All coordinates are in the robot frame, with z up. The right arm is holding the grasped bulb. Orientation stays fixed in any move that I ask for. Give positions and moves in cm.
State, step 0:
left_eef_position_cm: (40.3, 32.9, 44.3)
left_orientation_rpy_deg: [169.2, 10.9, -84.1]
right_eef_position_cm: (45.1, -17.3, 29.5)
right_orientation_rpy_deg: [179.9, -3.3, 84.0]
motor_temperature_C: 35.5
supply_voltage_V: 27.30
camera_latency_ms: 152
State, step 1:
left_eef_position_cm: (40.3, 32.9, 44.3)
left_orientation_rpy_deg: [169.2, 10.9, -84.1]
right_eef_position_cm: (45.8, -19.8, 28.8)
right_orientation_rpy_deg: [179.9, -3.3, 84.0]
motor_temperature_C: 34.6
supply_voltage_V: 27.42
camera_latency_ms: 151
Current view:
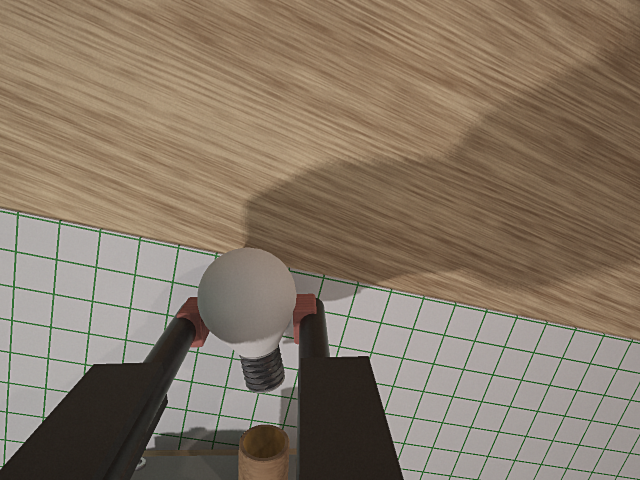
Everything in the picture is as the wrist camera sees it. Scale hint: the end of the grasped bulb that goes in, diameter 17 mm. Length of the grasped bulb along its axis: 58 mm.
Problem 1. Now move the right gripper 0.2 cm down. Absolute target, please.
(45.8, -19.8, 28.6)
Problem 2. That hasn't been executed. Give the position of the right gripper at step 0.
(45.1, -17.3, 29.5)
